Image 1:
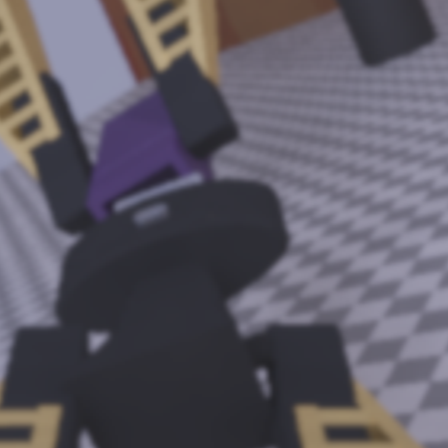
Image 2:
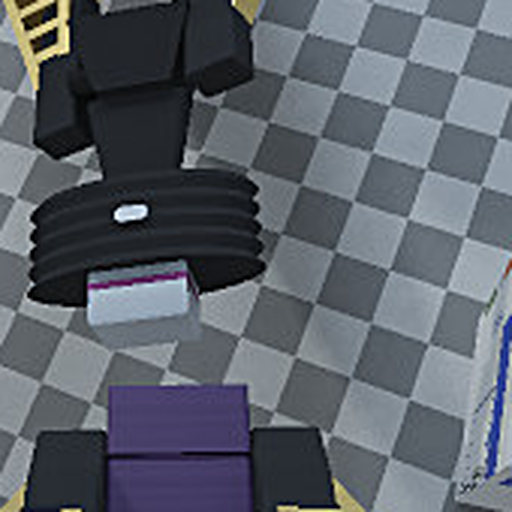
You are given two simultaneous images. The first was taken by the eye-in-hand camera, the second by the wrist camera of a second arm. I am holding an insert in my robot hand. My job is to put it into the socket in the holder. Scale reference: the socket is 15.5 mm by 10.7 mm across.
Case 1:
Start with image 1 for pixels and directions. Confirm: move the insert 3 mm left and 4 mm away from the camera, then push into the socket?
No. Roll the insert 12° counterclockwise, as seen from its rear end. Then make that move, and slide it straight in.

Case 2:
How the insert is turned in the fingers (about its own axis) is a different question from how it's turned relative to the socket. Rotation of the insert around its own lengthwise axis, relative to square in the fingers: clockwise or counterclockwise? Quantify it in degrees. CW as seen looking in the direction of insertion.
Counterclockwise, 21°

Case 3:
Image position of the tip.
[168, 212]

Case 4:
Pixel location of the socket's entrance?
[151, 206]

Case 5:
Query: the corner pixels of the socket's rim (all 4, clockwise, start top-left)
[100, 205], [171, 162], [203, 207], [133, 248]

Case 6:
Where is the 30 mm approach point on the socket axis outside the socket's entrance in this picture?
[147, 289]

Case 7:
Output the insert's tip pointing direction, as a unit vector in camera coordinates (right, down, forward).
[-0.01, -0.34, 0.94]

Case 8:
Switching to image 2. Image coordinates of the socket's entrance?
[178, 403]

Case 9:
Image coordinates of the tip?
[146, 332]

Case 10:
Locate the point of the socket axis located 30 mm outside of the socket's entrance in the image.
[175, 225]

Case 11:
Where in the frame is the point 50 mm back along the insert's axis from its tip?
[139, 73]

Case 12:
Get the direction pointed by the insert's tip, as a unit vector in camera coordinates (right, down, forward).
[0.04, 0.86, -0.52]

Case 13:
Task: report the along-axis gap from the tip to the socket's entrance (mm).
11 mm

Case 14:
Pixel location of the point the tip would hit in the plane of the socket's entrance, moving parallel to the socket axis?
[145, 400]

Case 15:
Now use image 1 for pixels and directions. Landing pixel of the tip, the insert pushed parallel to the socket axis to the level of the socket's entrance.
[168, 187]

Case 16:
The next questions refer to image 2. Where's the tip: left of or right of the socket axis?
Left

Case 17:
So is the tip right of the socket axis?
No
